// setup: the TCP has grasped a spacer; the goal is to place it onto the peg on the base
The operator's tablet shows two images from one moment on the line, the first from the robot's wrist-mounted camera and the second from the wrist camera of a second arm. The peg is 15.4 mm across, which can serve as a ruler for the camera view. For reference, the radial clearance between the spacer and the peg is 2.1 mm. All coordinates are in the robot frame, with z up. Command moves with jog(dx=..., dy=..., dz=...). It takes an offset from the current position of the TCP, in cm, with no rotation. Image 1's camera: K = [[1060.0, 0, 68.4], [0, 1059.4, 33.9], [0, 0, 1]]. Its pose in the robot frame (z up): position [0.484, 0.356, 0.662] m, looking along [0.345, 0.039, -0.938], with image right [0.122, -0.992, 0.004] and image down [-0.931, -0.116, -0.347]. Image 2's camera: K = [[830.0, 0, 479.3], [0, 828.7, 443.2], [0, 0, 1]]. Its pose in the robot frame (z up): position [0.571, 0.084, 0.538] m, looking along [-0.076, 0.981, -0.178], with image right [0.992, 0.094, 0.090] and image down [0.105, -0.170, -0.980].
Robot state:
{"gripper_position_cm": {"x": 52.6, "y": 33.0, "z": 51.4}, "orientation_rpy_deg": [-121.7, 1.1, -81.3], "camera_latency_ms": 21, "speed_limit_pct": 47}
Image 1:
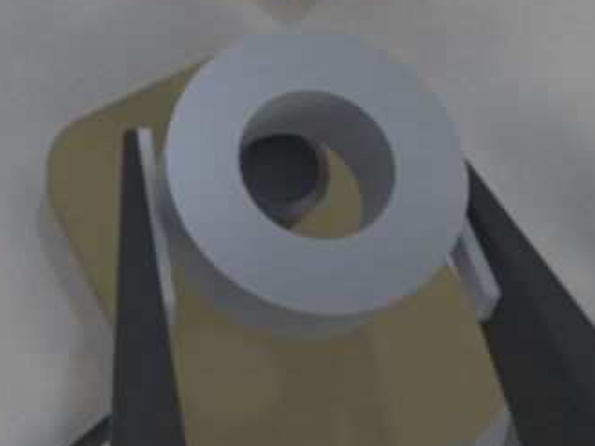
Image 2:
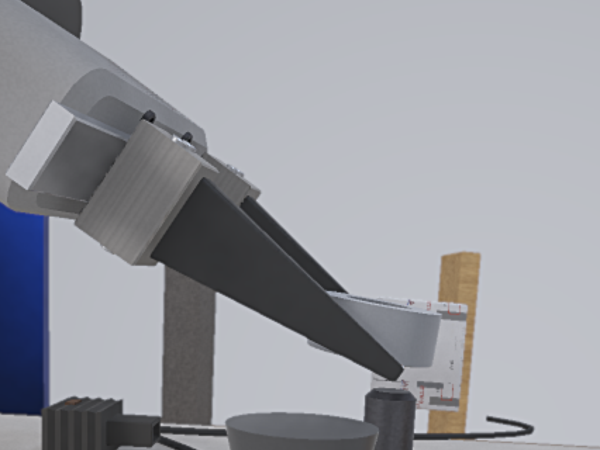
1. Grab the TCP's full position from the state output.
{"x": 52.6, "y": 33.0, "z": 51.4}
